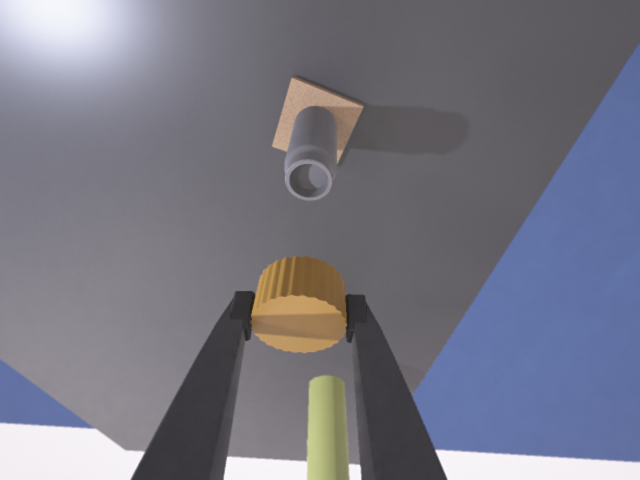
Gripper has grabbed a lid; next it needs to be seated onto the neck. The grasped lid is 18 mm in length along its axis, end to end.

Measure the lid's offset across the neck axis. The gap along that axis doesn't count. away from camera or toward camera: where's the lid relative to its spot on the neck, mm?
toward camera, 4.3 mm
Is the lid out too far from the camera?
No
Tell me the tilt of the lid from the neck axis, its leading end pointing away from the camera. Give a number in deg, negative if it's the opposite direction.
3
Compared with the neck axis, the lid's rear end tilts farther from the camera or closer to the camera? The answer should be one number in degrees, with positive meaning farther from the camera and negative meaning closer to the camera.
-3
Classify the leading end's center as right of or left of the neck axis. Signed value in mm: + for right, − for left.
2.4
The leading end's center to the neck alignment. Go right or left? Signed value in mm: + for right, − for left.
-2.4
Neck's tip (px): (308, 181)
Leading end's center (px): (302, 287)
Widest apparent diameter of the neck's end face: 46 px
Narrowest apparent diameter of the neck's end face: 39 px
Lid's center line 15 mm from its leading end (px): (299, 319)
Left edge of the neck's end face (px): (285, 178)
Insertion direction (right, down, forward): [0.04, -0.68, 0.73]
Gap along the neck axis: 82.1 mm
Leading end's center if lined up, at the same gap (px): (295, 293)
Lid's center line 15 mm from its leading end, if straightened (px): (298, 320)
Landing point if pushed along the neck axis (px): (313, 175)
